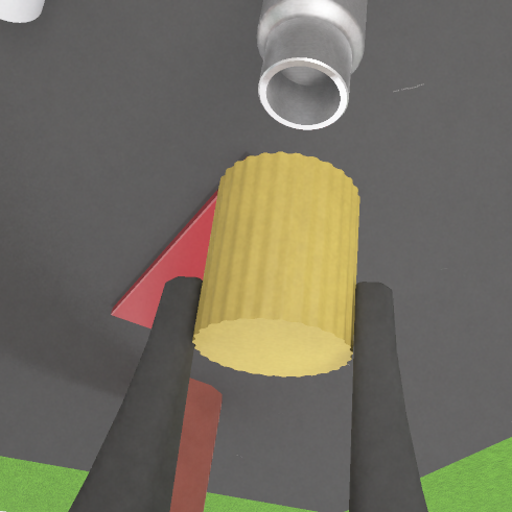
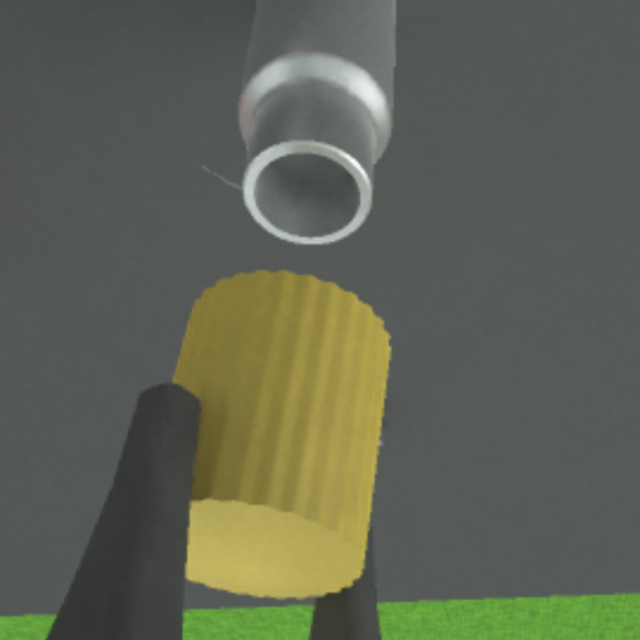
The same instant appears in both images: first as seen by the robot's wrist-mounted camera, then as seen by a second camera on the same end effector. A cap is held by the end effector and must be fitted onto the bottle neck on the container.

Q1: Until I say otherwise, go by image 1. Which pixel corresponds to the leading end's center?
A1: (289, 196)

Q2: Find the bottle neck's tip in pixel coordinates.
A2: (303, 97)

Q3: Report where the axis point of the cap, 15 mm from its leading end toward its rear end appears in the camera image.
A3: (281, 272)

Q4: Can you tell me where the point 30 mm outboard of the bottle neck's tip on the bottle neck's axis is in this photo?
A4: (286, 216)

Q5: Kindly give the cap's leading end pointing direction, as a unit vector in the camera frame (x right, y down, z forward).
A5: [0.05, -0.88, 0.47]

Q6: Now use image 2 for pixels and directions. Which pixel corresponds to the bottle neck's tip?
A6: (307, 197)

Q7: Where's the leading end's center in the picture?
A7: (290, 338)

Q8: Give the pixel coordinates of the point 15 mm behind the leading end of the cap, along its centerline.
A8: (269, 444)

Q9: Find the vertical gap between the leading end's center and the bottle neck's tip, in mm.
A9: 25 mm

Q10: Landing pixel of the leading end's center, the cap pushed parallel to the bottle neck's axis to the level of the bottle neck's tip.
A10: (305, 198)

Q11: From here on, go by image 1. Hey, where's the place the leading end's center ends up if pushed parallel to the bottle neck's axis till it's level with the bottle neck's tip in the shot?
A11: (303, 98)

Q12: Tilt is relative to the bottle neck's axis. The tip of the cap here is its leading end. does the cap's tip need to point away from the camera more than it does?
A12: yes

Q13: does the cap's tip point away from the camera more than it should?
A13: no

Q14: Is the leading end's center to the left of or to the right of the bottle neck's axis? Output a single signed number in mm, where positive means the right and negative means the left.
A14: 0

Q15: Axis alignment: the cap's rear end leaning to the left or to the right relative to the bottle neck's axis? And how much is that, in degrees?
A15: Right, 1°

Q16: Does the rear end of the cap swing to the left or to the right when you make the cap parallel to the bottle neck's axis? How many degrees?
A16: Left, 1°
